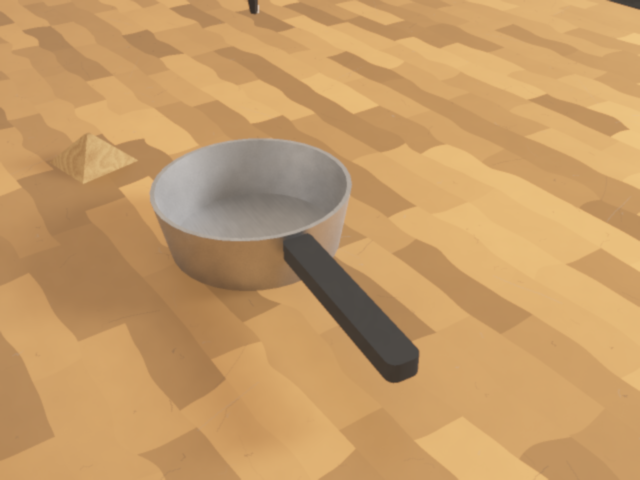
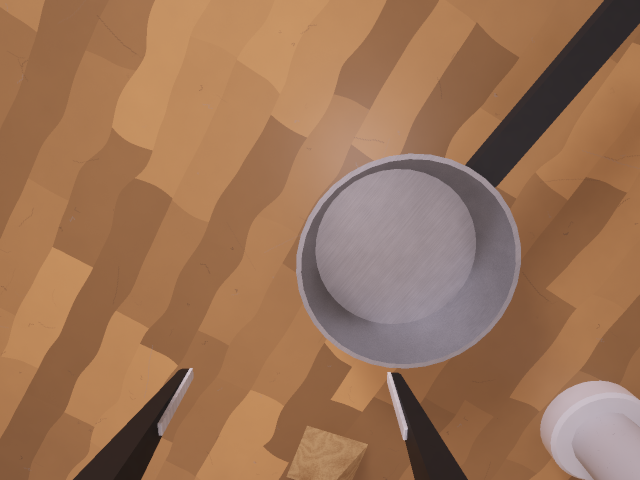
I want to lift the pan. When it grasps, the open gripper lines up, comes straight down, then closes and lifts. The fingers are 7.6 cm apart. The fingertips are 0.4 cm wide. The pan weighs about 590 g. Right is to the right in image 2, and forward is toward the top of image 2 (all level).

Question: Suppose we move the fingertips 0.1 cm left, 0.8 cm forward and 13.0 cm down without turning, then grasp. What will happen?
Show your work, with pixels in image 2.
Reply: Open fingertips: [248, 258] and [355, 260]
Their height above the table: 4.3 cm
Way in: clear.
The fingers overlap it by 0.6 cm from their tips.
Width at the pads: 0.4 cm
Once gripped, the pads press on it about 10° from head-on.
Weight: about 590 g
Center of mass: [407, 245], 8.0 cm horizontally from the middle of where it's gripped
That's more twist than the pads can resist.
Answer: It swings in the fingers, since they grip too far from its center of mass.
